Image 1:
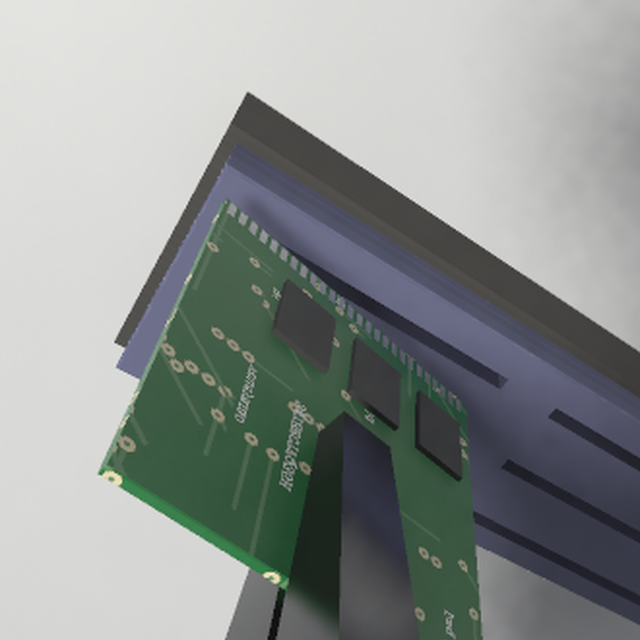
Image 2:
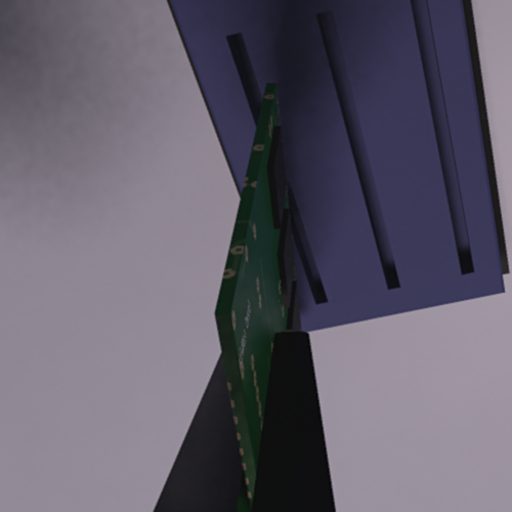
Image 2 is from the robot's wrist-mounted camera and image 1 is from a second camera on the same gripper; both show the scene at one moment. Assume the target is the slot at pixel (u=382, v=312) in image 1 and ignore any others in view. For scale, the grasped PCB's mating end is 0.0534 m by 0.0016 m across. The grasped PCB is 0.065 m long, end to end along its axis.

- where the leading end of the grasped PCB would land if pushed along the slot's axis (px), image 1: [356, 293]
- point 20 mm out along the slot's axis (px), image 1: [378, 373]
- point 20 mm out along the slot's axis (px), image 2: [274, 239]
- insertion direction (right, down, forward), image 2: [-0.04, -0.63, 0.78]
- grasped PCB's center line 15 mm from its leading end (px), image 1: [348, 361]
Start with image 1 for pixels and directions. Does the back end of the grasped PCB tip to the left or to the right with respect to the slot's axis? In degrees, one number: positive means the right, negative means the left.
0
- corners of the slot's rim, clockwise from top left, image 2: [225, 36], [241, 32], [328, 302], [315, 304]
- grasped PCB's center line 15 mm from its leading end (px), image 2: [281, 274]
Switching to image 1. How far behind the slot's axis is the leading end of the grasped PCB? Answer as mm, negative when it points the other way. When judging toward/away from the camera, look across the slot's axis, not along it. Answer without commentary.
-3
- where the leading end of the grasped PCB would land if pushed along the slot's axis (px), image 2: [289, 211]
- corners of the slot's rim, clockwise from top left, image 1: [245, 222], [508, 379], [500, 389], [237, 234]
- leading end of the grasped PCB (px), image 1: [353, 313]
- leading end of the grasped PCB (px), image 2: [287, 229]
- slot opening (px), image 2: [282, 184]
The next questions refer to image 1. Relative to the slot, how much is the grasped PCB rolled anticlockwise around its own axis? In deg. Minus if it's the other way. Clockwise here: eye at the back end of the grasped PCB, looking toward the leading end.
-12
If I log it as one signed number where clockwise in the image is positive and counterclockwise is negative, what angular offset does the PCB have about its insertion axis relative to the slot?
12°
